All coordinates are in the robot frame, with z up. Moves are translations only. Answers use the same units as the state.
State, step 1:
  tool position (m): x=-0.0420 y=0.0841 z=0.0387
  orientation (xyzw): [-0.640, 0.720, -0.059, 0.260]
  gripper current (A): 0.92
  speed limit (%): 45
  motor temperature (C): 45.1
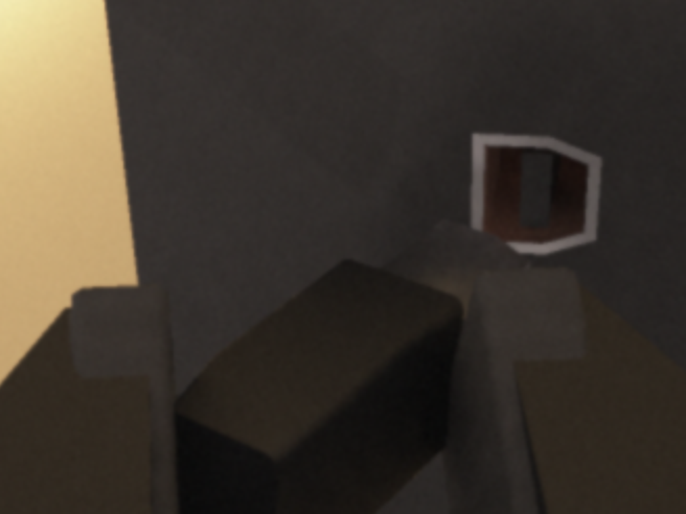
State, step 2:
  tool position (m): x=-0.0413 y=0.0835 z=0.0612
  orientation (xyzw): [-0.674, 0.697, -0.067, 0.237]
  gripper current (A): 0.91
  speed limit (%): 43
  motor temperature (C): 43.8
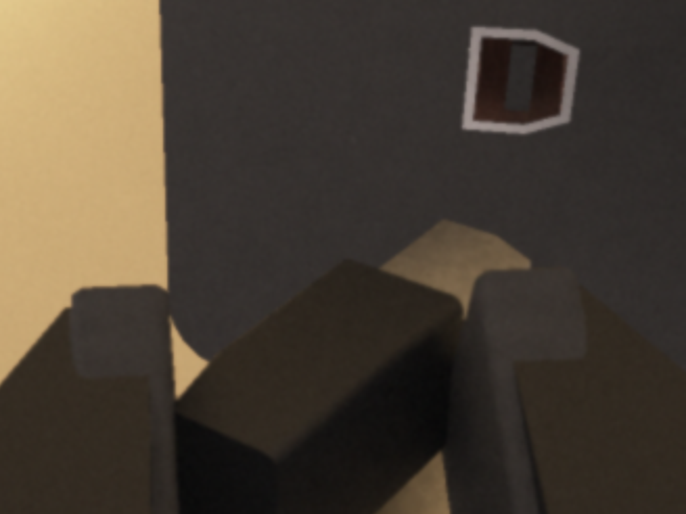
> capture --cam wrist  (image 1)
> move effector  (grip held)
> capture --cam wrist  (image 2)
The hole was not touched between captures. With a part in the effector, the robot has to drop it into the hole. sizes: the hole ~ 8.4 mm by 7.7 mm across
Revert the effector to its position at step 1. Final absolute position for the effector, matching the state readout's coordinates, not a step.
x=-0.0420 y=0.0841 z=0.0387
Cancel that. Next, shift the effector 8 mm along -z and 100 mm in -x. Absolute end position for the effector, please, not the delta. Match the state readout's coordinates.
x=-0.1413 y=0.0835 z=0.0532
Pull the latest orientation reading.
[-0.674, 0.697, -0.067, 0.237]
